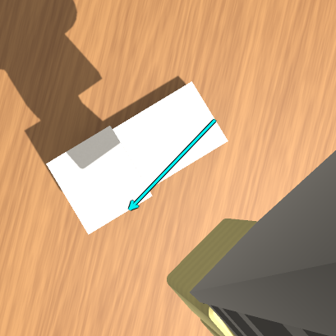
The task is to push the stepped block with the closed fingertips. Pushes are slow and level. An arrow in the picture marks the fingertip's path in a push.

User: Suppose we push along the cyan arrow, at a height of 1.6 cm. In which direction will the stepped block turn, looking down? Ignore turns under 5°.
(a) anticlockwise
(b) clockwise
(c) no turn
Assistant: b
